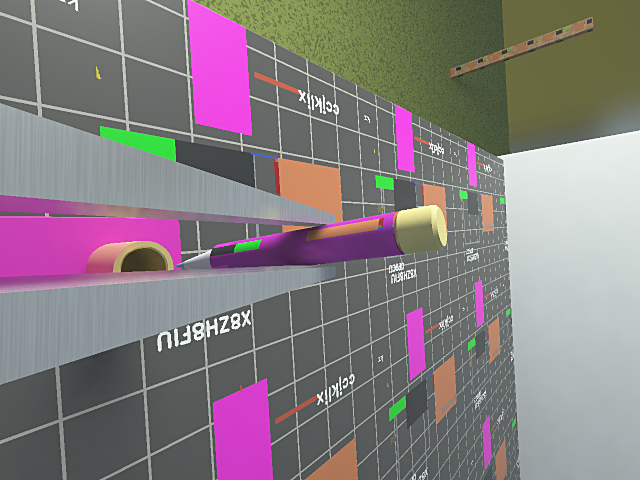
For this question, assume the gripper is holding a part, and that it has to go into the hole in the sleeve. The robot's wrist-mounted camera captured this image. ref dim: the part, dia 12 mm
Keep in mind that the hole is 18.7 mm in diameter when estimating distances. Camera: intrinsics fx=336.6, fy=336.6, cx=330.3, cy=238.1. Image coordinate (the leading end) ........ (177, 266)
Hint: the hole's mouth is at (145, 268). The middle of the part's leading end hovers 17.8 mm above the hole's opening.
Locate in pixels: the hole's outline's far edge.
(166, 269)

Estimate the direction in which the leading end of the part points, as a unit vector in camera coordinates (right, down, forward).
[-0.85, 0.13, 0.51]

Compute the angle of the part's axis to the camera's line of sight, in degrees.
35

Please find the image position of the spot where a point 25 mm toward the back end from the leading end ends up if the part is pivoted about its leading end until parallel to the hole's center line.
(207, 267)

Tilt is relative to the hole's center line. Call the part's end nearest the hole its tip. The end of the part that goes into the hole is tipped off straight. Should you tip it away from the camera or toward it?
away

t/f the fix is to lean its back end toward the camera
true

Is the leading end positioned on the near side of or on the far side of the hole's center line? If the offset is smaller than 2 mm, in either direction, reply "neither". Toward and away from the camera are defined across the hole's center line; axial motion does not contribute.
far side

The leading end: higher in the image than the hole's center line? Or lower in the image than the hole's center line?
higher

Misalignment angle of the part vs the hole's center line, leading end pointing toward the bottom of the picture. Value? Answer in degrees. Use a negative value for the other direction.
7

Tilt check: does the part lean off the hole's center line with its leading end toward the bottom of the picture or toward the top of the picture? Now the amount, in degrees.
7° down

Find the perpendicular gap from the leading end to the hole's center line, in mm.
6.1
